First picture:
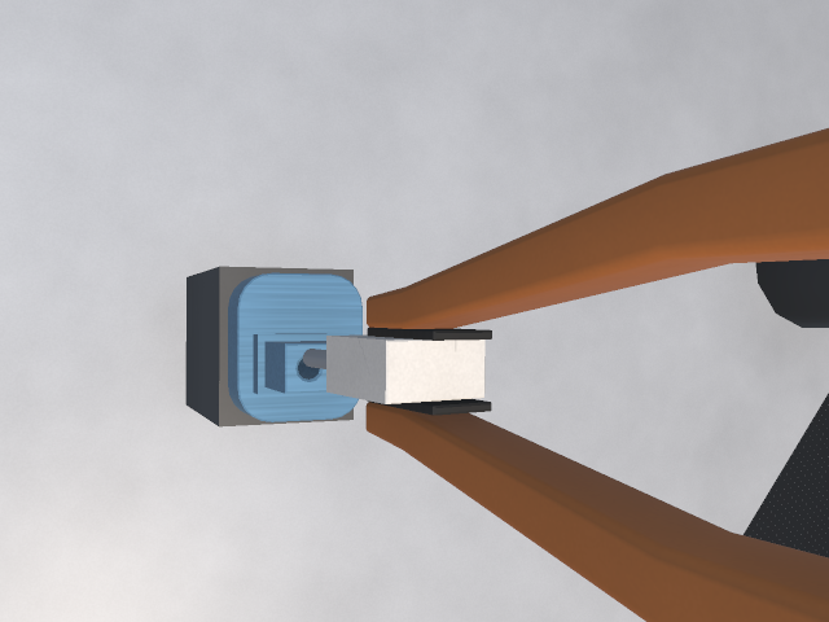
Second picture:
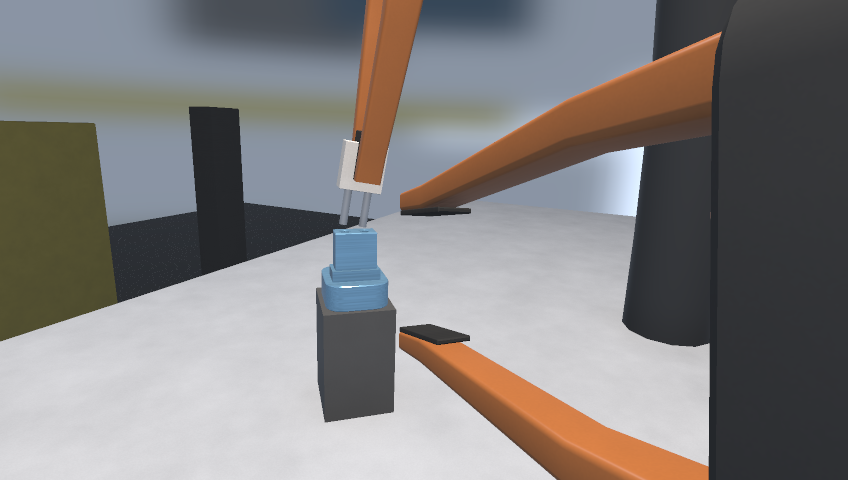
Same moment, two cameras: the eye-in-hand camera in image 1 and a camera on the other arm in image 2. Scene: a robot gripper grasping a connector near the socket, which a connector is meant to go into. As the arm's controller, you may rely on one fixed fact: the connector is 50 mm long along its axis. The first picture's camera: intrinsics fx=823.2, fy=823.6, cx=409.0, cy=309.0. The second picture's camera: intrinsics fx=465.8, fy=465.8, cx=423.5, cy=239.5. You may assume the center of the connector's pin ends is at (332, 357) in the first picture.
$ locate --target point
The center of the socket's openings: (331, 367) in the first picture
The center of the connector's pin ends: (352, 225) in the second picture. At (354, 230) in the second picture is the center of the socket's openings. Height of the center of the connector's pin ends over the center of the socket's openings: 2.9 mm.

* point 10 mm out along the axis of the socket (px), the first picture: (343, 369)
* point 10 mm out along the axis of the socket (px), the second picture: (354, 214)
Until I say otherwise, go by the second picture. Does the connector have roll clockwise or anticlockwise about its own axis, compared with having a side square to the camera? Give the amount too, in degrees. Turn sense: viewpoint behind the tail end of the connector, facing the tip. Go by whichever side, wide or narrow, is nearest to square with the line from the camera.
anticlockwise, 11°
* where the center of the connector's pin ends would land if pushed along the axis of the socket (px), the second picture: (352, 229)
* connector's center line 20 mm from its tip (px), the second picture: (357, 193)
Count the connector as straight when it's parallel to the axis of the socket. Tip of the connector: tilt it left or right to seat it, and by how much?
Right by 9°
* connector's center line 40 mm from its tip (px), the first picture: (413, 367)
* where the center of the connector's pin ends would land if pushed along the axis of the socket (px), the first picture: (328, 356)
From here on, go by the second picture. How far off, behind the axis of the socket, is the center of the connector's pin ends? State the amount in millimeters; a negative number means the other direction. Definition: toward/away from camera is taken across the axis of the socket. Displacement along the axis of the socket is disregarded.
3
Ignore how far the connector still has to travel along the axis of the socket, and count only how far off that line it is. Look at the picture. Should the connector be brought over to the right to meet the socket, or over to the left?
right
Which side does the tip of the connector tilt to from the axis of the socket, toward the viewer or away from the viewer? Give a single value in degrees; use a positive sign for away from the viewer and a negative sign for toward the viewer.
0
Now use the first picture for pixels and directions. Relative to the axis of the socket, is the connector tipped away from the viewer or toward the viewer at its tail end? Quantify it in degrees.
away, 9°
